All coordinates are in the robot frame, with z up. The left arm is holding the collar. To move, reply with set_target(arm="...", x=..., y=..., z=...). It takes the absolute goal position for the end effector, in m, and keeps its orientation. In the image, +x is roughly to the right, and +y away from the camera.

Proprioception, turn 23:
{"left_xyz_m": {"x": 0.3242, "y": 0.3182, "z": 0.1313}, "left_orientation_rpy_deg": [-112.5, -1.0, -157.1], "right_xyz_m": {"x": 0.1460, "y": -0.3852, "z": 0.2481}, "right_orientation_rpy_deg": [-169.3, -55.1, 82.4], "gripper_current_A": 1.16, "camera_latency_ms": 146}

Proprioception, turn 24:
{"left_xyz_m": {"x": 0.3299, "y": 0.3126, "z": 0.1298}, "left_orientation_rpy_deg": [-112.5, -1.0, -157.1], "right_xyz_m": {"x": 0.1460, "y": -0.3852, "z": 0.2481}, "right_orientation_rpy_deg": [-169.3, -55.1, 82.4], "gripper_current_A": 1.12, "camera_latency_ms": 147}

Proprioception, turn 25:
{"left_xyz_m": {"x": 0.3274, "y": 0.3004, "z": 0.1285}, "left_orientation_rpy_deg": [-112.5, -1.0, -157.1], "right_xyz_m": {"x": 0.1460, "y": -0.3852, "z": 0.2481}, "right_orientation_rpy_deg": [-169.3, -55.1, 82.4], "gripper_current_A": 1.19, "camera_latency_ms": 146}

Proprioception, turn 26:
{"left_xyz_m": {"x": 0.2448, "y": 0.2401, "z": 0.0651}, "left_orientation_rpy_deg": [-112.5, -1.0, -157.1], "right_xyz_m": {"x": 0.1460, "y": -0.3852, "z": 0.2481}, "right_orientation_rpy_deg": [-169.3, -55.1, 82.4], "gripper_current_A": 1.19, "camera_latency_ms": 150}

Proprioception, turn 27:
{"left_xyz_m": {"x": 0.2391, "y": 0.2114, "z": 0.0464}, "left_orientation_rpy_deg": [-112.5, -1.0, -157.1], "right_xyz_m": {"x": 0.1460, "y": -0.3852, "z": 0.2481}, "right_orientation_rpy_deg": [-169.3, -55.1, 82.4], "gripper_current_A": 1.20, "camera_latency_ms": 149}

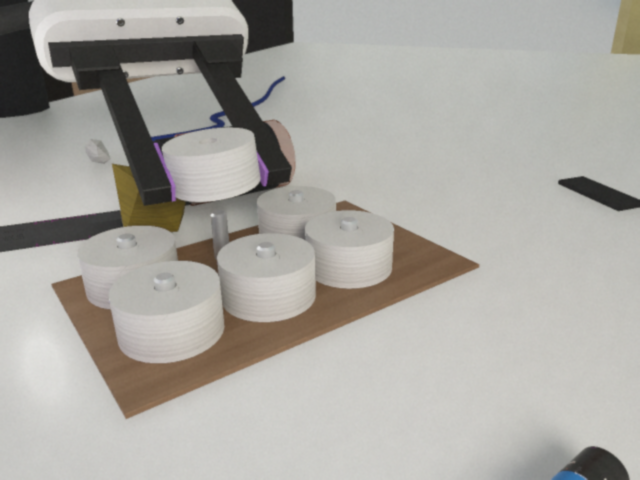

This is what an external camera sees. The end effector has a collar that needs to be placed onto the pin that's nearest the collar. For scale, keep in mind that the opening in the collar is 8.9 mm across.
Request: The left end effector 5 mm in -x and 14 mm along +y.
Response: set_target(arm="left", x=0.2341, y=0.2254, z=0.0464)
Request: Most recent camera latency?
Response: 149 ms
